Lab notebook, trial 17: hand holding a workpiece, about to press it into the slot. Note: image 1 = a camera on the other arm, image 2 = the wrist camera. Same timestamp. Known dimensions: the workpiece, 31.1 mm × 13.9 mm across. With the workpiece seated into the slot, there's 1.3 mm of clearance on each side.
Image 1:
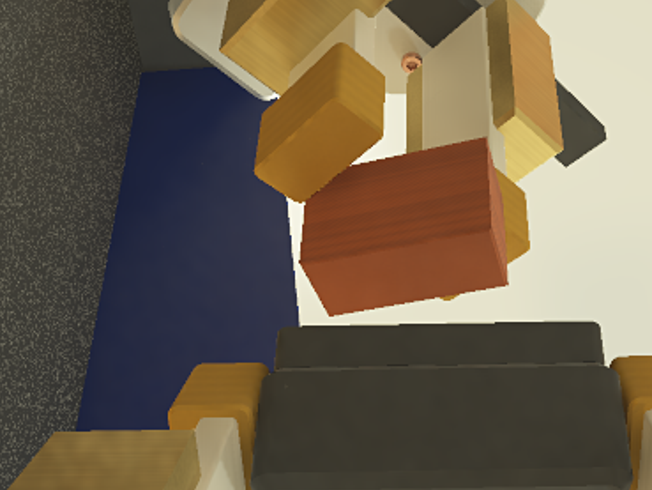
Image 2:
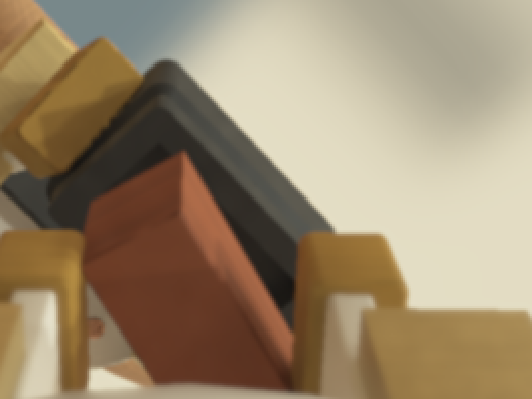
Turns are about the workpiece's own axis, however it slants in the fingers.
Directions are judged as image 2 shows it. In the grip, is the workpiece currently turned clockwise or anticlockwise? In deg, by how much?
30 degrees anticlockwise

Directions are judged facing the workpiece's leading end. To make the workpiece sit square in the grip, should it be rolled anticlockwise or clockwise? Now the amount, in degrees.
30 degrees anticlockwise

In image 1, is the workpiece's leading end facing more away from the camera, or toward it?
toward

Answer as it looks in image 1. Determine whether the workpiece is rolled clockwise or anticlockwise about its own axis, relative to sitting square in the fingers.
clockwise

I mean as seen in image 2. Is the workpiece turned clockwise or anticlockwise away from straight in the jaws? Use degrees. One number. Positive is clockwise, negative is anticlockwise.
-30
